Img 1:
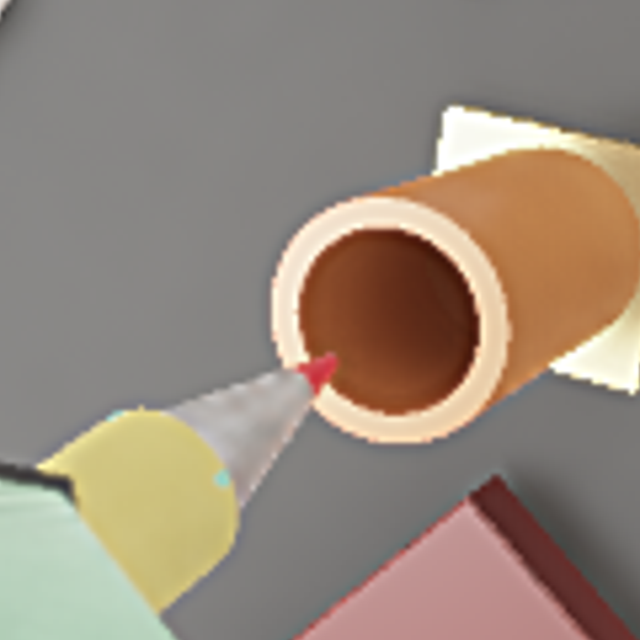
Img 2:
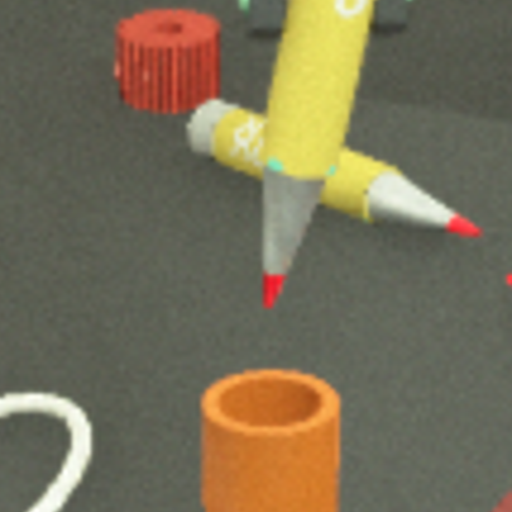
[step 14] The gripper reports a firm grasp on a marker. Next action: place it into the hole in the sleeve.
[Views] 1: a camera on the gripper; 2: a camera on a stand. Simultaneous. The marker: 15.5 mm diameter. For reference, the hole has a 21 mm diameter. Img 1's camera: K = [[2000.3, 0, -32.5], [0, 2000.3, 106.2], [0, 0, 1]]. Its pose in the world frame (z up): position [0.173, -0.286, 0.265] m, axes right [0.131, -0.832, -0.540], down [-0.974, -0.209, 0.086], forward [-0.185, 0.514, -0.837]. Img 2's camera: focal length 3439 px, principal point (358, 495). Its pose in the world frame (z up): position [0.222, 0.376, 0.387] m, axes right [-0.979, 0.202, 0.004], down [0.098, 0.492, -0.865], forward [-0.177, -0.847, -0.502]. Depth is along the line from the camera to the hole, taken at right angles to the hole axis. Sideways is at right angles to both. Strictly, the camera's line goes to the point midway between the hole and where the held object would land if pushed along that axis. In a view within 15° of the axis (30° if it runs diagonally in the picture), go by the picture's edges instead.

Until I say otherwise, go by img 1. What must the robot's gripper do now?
Swing the marker's tail end 6° up in the image and 9° towards the camera, pivoting on its leading end. Then push it straight in.
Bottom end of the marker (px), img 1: (330, 361)
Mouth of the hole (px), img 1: (386, 320)
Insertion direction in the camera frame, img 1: [0.54, -0.09, 0.84]
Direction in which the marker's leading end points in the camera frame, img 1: [0.60, -0.25, 0.76]
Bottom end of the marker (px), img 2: (267, 306)
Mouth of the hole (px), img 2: (270, 402)
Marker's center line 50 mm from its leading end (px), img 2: (315, 78)
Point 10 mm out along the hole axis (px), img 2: (270, 358)
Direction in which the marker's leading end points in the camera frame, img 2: [-0.19, 0.84, 0.50]
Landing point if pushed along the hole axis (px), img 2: (268, 397)
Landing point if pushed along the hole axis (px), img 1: (404, 325)
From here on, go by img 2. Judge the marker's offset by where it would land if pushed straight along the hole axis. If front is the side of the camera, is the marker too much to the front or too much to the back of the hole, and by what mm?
Too much to the back, 2.0 mm.
